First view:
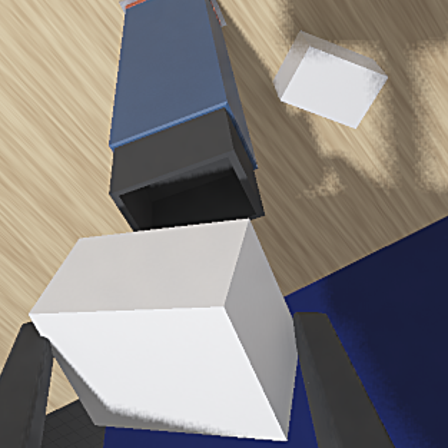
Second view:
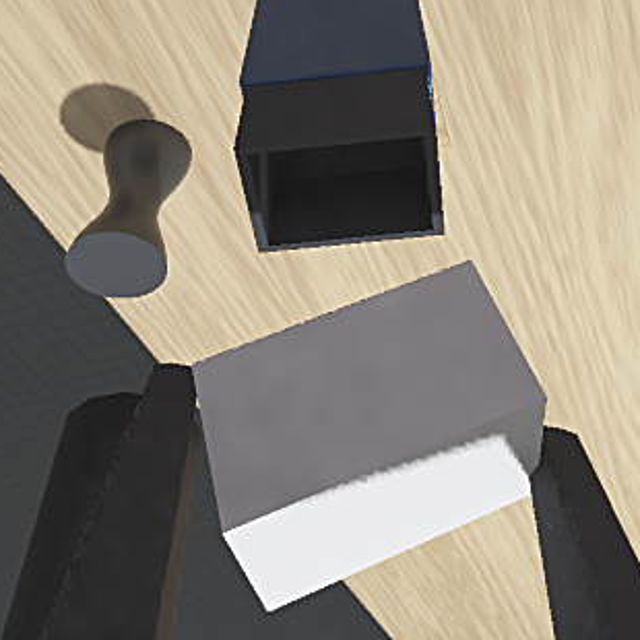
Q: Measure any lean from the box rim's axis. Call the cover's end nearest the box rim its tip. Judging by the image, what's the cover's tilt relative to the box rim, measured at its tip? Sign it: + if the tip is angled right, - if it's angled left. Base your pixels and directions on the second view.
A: -18°

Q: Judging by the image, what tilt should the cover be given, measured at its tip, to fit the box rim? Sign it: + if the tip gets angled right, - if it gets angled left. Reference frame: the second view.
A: 18°

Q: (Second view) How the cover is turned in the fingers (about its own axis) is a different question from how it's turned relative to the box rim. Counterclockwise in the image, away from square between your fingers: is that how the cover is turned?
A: Yes

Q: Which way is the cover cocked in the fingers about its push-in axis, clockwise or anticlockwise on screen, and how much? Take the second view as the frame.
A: anticlockwise, 22°

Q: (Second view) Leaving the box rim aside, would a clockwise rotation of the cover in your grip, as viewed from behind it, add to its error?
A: No

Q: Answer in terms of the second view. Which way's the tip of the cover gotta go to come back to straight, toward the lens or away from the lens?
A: Away

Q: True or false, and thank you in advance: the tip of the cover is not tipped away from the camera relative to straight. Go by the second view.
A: True

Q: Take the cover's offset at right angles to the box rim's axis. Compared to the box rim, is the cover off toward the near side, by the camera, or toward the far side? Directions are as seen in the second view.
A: Toward the far side, 6.7 mm.
